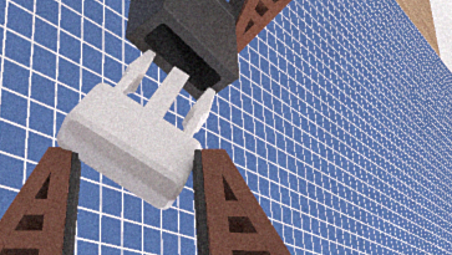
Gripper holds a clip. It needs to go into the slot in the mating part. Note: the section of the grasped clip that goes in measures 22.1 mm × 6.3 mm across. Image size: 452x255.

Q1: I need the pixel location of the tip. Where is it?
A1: (176, 80)
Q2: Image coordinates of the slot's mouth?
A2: (183, 59)
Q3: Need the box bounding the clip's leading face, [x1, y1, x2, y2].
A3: [137, 49, 216, 111]
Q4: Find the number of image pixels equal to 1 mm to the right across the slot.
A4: 3.9
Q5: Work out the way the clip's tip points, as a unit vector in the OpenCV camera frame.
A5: [0.30, -0.55, 0.78]
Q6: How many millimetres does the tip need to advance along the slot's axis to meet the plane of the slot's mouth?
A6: 6.7 mm
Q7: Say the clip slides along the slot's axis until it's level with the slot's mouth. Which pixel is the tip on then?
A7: (177, 64)
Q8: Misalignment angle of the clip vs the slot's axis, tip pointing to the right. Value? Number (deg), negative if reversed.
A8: 14
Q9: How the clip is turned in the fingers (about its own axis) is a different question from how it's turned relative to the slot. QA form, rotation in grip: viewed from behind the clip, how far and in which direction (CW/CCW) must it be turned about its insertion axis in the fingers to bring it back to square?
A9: 26° CCW
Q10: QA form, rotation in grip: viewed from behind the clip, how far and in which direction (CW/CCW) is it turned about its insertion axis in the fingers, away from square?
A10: 26° CW
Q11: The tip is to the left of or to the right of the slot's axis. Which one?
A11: left
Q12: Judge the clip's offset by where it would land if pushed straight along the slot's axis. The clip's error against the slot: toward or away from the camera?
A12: Away
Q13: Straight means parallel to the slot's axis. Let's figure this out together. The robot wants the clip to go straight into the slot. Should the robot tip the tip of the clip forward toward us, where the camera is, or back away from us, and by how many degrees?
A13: Forward toward us, 16 degrees.
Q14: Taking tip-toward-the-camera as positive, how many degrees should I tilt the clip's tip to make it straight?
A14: 16 degrees
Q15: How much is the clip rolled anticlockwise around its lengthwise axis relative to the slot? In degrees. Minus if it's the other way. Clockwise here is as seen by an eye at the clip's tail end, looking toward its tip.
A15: 21
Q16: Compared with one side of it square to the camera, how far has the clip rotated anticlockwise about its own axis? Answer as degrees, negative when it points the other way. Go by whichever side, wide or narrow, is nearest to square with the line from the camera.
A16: 4
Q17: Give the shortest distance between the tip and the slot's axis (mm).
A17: 2.3
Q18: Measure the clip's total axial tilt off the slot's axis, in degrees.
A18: 21
